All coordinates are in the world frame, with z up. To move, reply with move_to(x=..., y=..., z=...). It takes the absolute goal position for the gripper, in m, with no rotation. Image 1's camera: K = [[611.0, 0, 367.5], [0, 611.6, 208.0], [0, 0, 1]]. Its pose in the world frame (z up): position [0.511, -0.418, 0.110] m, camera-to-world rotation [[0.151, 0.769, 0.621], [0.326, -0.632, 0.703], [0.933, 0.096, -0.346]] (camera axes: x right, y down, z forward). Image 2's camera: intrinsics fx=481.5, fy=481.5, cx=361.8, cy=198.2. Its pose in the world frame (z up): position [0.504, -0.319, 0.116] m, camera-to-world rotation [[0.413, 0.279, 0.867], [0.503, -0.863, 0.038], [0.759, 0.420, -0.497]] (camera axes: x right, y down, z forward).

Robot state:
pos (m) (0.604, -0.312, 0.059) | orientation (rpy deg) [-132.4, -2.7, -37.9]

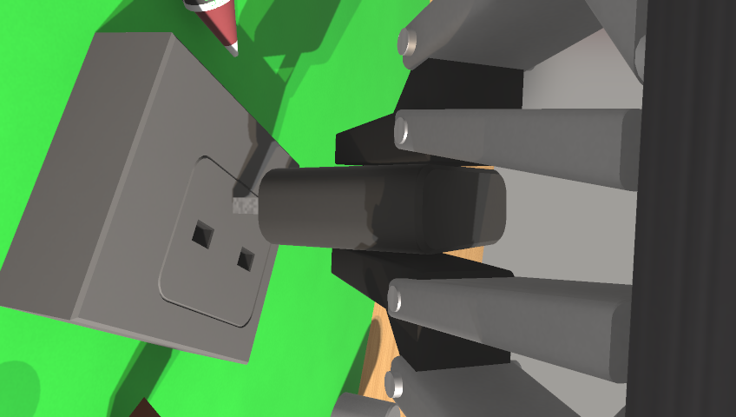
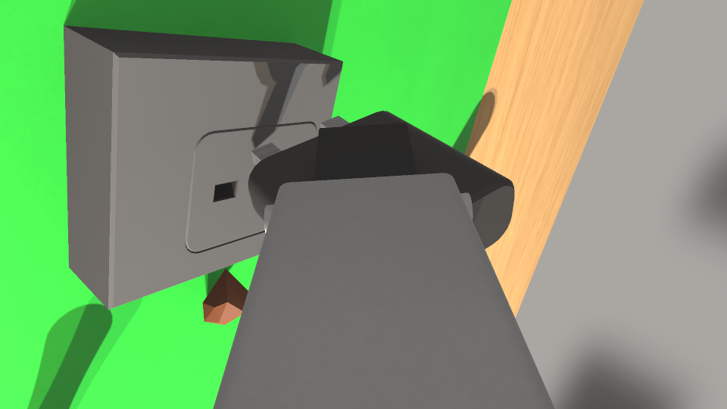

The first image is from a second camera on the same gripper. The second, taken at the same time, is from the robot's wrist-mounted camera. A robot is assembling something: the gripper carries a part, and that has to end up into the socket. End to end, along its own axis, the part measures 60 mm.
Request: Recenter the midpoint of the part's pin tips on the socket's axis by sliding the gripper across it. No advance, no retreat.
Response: move_to(x=0.605, y=-0.329, z=0.059)
